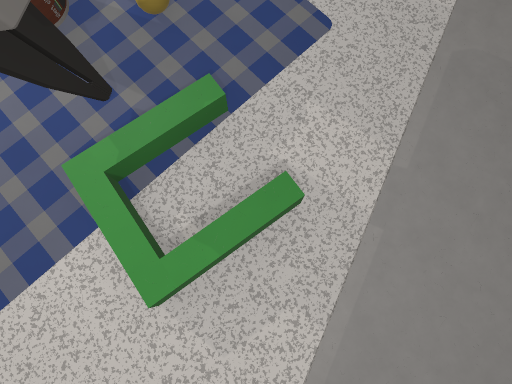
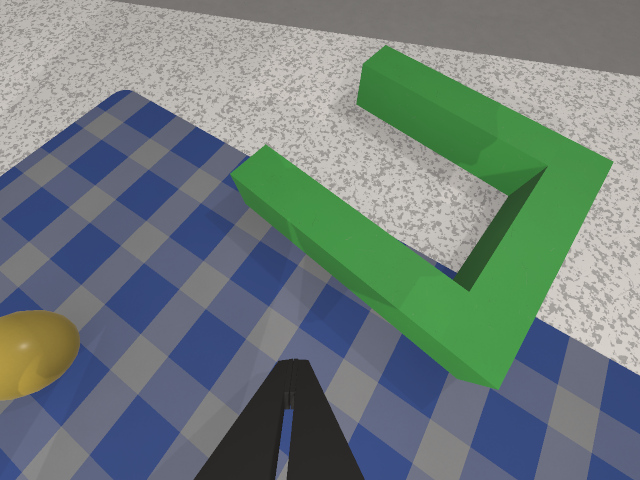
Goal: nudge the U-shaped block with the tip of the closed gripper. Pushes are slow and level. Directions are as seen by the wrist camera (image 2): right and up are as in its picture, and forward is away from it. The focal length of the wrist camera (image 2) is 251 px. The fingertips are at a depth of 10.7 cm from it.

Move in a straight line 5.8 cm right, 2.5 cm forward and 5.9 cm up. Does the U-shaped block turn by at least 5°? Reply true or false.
false

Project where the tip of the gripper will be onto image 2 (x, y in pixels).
[409, 228]

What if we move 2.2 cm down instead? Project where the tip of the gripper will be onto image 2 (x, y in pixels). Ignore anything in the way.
[293, 416]

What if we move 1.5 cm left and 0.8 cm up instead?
[258, 347]

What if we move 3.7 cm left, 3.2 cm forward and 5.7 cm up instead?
[232, 233]

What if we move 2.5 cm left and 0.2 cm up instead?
[234, 360]

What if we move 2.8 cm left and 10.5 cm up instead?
[228, 117]

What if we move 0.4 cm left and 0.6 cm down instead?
[284, 380]
